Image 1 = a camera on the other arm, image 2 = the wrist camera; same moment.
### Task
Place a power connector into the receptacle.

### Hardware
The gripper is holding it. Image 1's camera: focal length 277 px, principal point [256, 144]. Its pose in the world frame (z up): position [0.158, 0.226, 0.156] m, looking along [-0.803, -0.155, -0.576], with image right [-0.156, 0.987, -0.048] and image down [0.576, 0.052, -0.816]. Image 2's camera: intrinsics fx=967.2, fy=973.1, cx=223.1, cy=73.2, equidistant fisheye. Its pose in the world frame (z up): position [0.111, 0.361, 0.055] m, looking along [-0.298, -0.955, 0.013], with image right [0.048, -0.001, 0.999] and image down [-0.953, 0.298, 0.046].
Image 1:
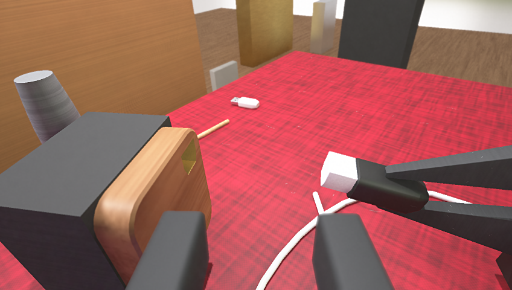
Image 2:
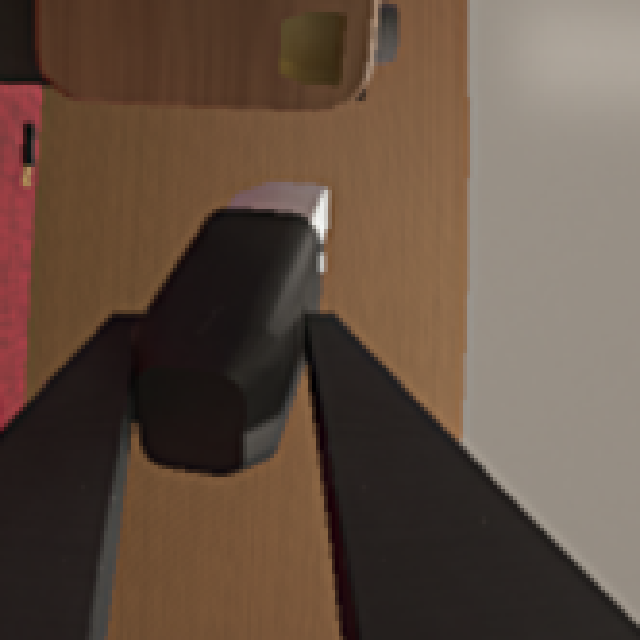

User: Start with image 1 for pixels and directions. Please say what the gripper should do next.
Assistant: Tilt the power connector's tail end 10.8° toward the top of the picture and 8.2° nearer to the camera, pivoting on its leading end. Twist it 2.8° clockwise, as seen from its tail end. Shift the power connector 0.9 mm toward the top of the picture and 13.9 mm nearer to the camera. Then push it straight in.
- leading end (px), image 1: [324, 170]
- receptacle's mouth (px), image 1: [189, 157]
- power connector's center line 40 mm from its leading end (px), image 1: [404, 191]
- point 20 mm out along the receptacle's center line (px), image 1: [229, 160]
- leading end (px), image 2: [280, 231]
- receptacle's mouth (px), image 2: [312, 48]
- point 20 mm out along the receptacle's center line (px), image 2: [322, 76]
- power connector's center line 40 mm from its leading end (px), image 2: [210, 381]
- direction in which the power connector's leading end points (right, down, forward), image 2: [0.23, -0.24, 0.94]
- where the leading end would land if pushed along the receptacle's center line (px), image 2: [262, 94]
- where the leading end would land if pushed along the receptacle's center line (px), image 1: [200, 160]

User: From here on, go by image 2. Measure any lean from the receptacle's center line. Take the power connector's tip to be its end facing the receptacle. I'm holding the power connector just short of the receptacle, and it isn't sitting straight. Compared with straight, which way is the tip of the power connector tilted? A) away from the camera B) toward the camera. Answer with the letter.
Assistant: A

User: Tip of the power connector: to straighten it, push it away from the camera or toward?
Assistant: Toward
